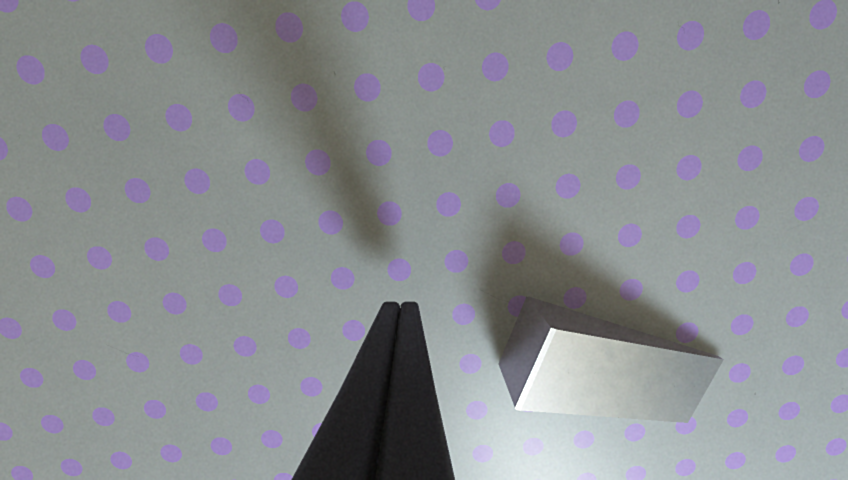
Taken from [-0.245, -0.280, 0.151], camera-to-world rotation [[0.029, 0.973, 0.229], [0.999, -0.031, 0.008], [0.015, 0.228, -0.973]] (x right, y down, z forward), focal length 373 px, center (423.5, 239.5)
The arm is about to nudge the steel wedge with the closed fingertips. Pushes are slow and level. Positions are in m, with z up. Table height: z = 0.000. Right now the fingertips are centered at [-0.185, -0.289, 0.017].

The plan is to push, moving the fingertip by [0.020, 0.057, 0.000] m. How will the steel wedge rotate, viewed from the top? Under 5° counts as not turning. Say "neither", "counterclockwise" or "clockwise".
neither
